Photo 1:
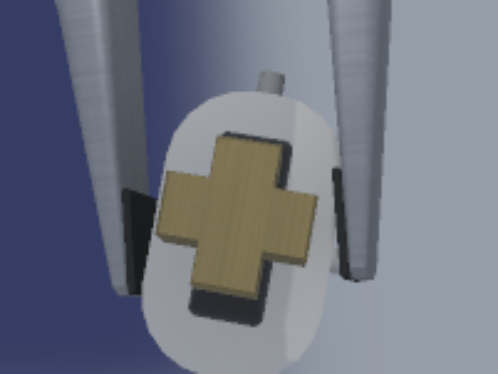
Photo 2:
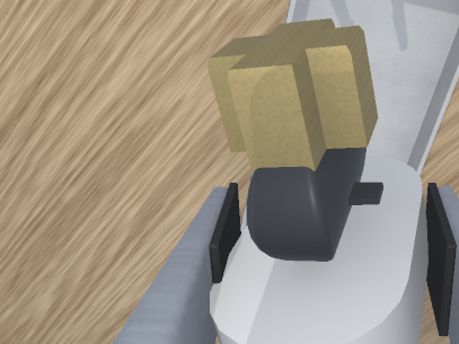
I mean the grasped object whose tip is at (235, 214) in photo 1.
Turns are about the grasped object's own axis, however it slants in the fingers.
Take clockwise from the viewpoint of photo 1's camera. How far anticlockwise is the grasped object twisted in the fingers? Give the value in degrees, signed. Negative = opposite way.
-14
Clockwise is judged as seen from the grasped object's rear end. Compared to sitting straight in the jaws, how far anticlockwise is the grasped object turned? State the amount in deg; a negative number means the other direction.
14
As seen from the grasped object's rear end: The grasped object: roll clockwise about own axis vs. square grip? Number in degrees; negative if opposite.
-14
